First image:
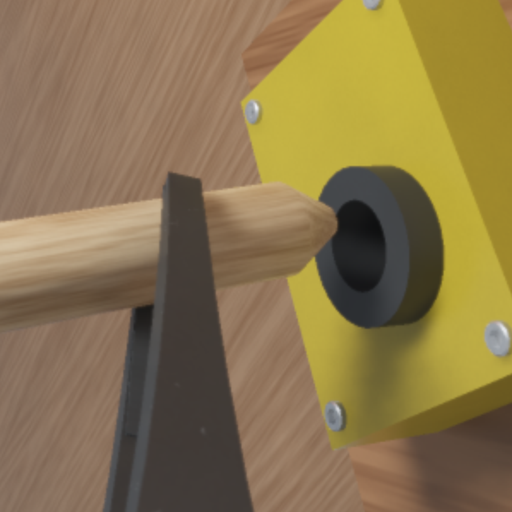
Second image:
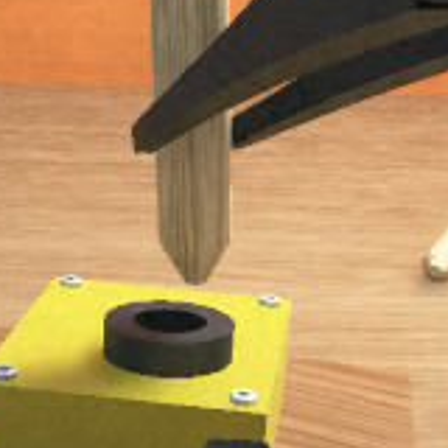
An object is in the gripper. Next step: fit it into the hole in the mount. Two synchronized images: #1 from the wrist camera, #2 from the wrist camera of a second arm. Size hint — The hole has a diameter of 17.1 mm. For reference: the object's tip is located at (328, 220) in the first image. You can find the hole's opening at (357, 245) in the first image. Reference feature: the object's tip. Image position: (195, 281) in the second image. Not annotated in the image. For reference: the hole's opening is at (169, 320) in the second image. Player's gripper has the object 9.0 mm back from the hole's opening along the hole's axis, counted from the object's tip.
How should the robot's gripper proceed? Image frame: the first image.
Tilt the object's tail end 6° up in the image and 2° towards the camera, pivoting on its tip. Shift the object 4.8 mm down in the image and 3.7 mm away from the camera. Then guide it straight in.
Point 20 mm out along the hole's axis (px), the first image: (270, 250)
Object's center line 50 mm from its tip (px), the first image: (79, 263)
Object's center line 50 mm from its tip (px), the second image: (191, 61)
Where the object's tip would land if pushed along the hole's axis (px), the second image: (193, 318)
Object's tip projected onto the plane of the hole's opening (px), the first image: (367, 218)
